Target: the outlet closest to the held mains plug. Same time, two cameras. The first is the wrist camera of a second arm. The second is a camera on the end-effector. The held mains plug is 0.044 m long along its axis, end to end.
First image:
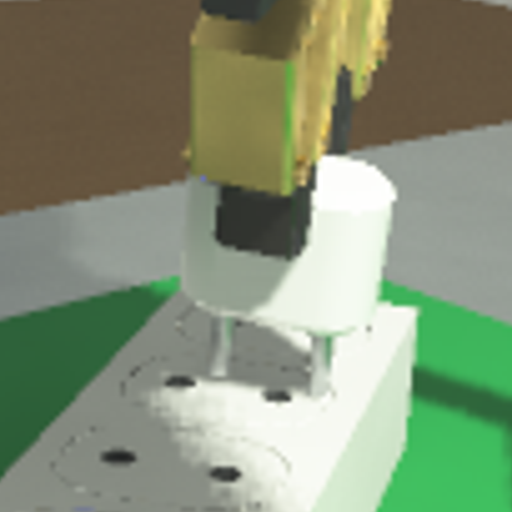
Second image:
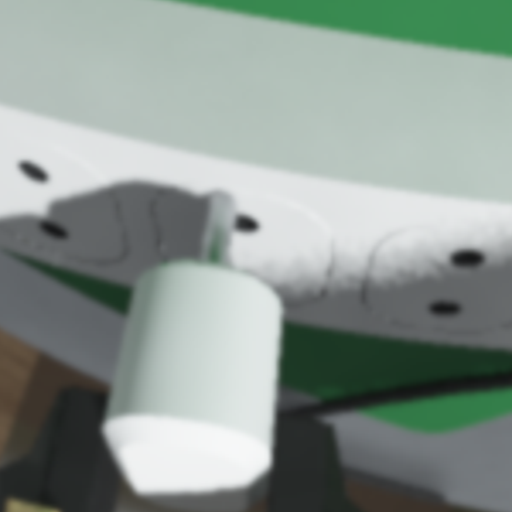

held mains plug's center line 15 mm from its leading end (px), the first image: (275, 312)
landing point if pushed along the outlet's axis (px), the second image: (225, 228)
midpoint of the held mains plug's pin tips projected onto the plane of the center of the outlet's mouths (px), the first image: (266, 389)
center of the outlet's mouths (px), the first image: (227, 389)
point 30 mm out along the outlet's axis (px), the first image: (236, 236)
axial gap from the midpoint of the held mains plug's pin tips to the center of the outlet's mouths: 0.0011 m
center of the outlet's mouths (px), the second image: (242, 251)
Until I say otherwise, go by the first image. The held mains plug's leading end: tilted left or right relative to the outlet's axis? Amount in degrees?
3 deg left
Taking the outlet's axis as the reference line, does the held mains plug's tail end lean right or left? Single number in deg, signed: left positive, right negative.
-3
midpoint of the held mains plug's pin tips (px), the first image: (266, 384)
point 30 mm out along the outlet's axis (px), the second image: (202, 408)
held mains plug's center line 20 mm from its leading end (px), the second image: (208, 336)
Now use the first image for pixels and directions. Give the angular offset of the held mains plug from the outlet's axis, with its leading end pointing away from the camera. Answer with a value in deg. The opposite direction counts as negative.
+7
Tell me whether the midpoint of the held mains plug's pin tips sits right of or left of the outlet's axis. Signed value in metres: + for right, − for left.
+0.0072
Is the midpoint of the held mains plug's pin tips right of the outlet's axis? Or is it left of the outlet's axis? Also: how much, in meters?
0.0072 m right
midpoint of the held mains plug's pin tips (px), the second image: (224, 233)
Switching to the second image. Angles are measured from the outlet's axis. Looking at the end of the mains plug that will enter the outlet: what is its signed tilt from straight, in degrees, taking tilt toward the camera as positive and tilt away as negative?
-5°
